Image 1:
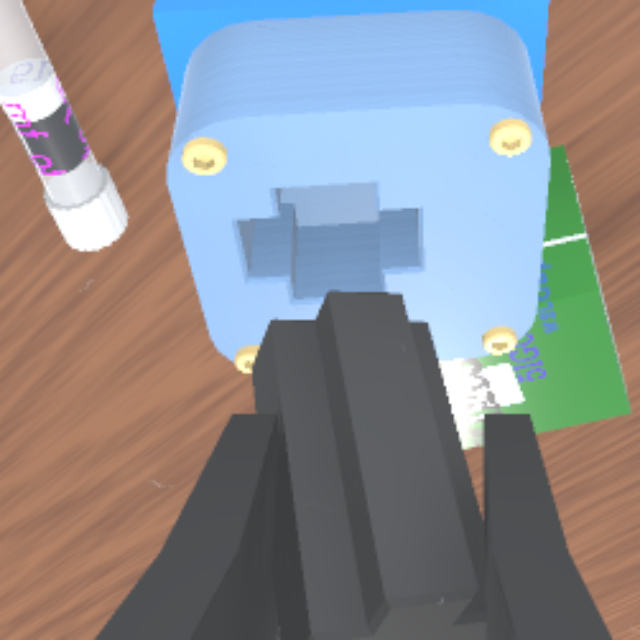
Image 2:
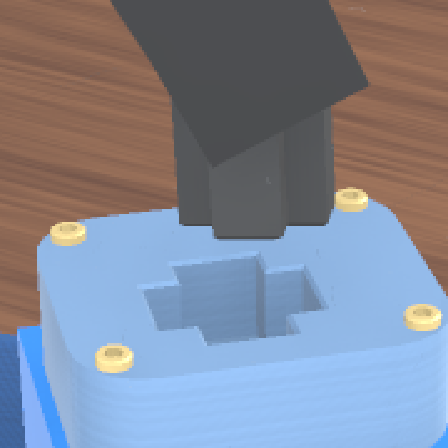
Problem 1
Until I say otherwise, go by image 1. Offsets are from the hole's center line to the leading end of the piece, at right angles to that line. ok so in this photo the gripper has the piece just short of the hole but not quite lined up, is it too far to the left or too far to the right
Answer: too far to the right
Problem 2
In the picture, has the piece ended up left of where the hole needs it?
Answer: No
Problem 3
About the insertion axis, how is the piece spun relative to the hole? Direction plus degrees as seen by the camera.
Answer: CW 21°
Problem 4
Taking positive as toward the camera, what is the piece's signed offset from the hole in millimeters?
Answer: -4.1 mm
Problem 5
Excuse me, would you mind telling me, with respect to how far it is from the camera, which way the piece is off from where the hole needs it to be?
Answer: Too far from the camera
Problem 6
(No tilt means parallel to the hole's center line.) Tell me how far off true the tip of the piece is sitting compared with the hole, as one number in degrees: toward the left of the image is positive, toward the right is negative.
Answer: 9°
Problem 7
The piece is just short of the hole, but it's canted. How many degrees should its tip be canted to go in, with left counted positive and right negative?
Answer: -9°
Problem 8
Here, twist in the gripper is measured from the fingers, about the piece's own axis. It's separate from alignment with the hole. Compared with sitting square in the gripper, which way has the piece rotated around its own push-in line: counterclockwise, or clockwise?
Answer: It has rotated clockwise, by 21 degrees.
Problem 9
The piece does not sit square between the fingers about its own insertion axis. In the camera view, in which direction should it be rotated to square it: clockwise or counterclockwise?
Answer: Counterclockwise
